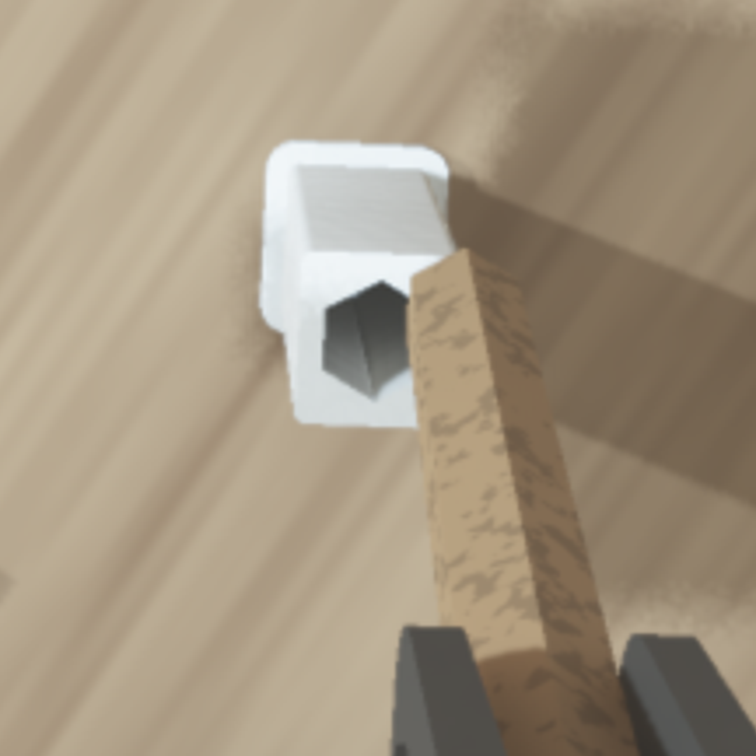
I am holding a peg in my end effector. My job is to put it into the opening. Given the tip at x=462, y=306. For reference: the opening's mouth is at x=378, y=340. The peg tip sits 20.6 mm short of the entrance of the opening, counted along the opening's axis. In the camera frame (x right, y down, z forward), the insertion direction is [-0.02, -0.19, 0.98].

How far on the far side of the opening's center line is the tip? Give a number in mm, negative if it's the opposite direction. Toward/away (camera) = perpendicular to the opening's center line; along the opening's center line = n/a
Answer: -6.9

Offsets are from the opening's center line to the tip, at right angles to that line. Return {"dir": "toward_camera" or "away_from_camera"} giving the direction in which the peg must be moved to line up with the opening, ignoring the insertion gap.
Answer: {"dir": "away_from_camera"}

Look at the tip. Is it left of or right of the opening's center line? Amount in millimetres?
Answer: 7.4 mm right

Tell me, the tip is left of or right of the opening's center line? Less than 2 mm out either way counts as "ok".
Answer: Right

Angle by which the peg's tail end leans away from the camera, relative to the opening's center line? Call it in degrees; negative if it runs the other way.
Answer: 2

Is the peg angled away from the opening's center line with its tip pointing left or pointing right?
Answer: Right

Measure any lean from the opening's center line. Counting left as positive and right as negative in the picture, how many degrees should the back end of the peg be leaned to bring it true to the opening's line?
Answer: -3°

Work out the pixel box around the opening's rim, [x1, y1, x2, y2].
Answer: [321, 282, 435, 398]

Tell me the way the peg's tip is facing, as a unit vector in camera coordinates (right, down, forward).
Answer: [0.03, -0.24, 0.97]

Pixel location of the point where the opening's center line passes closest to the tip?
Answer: x=396, y=413

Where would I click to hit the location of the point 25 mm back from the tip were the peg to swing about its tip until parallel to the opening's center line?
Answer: x=497, y=402

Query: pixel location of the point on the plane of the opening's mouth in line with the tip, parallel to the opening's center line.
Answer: x=438, y=242
